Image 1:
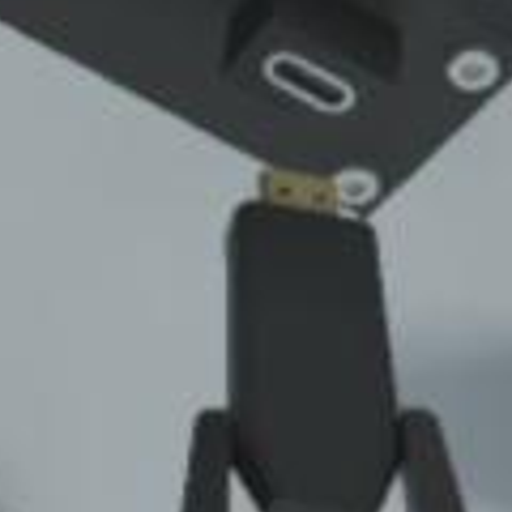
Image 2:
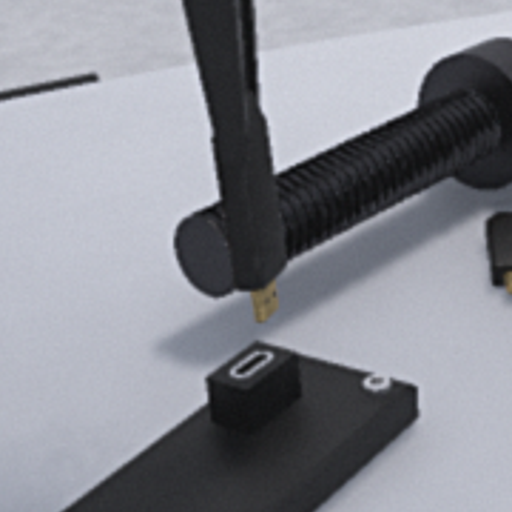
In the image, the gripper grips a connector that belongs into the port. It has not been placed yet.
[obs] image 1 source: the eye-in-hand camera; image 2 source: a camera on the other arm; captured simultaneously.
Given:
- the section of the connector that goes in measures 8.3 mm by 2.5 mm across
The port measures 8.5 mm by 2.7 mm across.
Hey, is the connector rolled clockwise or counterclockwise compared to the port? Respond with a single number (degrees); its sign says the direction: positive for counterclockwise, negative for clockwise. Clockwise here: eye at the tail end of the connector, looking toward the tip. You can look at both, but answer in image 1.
18
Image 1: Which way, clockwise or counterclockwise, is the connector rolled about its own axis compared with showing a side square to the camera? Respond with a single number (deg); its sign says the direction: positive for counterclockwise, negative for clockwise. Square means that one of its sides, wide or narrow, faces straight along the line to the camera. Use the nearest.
-19
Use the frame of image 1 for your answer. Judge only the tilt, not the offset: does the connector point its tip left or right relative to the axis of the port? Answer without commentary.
left
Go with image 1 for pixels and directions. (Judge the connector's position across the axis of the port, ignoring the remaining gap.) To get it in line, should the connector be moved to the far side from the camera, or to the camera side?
To the camera side, 4.1 mm.
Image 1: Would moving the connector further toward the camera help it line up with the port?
Yes
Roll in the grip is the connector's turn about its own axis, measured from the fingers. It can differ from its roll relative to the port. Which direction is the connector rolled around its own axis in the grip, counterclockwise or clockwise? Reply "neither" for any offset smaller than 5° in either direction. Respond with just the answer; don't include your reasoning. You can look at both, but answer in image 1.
clockwise
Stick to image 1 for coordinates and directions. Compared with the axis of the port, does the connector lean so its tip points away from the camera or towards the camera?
away
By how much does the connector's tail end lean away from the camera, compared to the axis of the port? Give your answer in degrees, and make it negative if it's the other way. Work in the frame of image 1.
-3
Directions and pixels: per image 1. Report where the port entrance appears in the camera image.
x=309, y=82
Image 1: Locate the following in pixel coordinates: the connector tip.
x=297, y=181
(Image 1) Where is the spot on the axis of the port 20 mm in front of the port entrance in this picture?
x=295, y=223
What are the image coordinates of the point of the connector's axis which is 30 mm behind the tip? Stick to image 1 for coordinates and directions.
x=313, y=419
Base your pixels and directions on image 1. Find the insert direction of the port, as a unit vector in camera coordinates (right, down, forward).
[0.11, -0.60, 0.79]
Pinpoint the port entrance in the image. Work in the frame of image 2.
x=251, y=364
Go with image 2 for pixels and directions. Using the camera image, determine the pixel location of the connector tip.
x=267, y=314
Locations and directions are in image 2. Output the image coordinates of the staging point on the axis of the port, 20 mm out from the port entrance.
x=239, y=266
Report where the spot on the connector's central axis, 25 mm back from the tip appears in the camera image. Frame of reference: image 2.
x=247, y=181
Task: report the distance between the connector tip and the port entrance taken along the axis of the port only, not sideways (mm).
10.3 mm
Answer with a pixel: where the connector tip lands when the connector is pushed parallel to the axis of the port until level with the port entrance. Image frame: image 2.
x=273, y=364
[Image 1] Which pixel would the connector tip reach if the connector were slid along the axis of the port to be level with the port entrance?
x=303, y=112
